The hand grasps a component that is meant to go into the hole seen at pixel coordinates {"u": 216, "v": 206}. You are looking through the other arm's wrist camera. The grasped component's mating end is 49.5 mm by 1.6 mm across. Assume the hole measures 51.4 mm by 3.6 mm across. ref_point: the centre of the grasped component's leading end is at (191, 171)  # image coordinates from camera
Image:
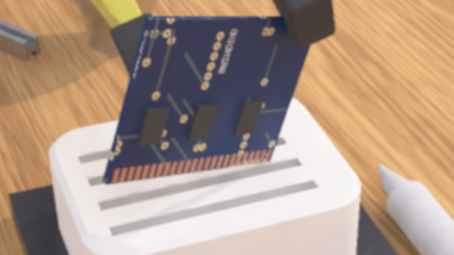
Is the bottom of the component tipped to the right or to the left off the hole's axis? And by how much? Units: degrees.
left, 17°
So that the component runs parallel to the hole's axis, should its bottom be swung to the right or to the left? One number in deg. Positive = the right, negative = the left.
17
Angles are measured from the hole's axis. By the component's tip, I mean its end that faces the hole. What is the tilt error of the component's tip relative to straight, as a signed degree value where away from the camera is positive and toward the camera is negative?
-7°
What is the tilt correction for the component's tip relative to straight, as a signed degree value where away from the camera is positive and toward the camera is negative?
+7°
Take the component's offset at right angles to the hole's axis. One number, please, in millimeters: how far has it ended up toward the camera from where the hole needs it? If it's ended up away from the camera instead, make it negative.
-3 mm
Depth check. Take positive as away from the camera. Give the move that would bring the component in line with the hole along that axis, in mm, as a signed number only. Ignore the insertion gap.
-3
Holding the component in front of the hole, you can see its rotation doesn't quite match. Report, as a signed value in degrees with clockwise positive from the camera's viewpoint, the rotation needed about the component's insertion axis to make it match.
+18 degrees
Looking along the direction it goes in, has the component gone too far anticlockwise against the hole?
Yes
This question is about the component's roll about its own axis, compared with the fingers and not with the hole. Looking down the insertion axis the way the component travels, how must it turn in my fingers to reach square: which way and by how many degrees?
Clockwise, 23 degrees
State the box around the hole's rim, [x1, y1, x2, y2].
[108, 178, 318, 235]
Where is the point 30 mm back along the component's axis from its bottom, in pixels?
(227, 57)
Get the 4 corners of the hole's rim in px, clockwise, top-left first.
(108, 226), (312, 178), (318, 187), (112, 235)
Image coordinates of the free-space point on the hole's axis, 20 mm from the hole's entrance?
(214, 136)
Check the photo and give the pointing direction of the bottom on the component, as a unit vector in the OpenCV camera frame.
[-0.32, 0.84, 0.45]
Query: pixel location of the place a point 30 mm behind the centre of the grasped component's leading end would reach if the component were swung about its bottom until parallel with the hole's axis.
(186, 60)
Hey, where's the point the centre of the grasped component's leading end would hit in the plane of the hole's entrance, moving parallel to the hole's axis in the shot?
(193, 199)
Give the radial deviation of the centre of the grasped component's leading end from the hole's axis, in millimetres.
6 mm
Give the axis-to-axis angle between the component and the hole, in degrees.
19°
